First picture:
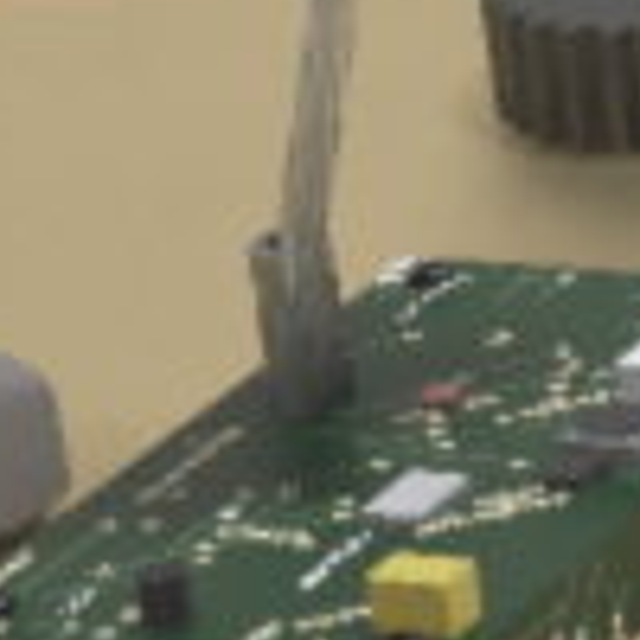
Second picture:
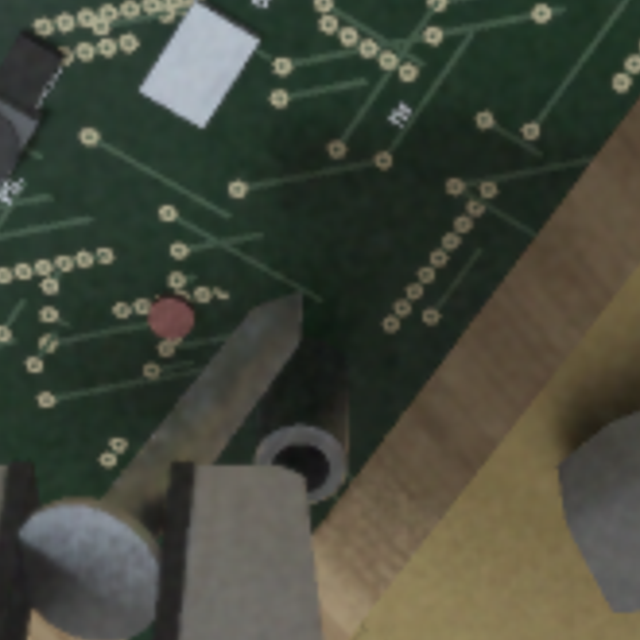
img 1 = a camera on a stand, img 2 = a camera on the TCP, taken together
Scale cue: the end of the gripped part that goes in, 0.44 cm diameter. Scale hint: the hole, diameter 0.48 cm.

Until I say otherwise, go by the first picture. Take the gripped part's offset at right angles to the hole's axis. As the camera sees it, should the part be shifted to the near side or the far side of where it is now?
the far side
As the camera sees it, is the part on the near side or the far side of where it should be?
the near side
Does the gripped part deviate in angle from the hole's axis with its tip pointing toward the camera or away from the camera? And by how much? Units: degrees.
Away, 3°
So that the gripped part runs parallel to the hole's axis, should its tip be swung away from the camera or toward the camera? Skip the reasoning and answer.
Toward
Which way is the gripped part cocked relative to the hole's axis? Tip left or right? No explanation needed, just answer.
Left
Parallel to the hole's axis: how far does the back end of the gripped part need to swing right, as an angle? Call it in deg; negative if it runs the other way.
-16
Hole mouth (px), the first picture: (288, 239)
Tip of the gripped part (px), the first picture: (292, 298)
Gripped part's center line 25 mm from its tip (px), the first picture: (329, 33)
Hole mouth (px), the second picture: (300, 468)
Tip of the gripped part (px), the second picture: (299, 295)
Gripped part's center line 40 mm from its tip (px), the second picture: (101, 556)
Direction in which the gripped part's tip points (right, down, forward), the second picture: [0.23, -0.44, 0.86]
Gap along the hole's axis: 0.2 mm
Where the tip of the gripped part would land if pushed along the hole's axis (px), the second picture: (299, 294)
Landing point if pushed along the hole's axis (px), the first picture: (292, 301)
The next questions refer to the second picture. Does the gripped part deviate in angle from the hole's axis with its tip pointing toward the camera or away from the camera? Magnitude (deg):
Away, 1°
